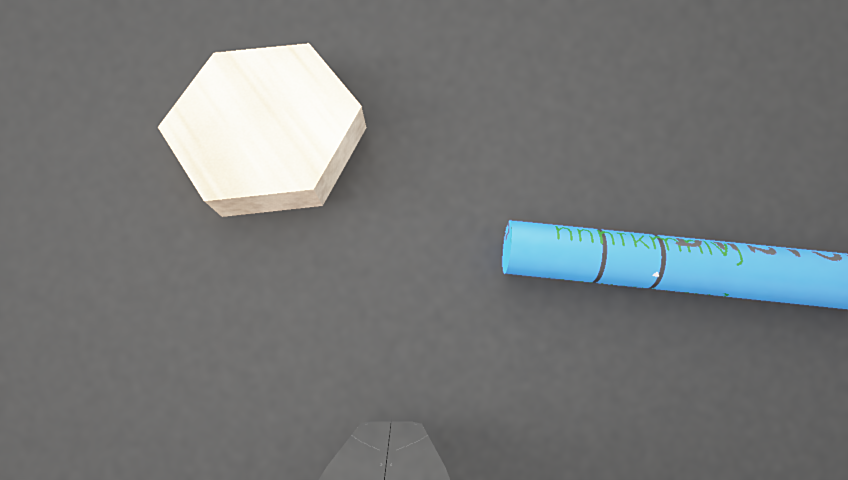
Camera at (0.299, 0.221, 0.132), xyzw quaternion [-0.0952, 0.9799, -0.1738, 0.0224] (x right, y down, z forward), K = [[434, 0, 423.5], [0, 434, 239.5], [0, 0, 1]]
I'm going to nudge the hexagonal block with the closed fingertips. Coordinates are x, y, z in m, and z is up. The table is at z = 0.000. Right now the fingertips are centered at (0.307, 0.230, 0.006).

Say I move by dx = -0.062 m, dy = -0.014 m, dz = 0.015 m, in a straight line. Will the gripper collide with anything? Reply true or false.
false
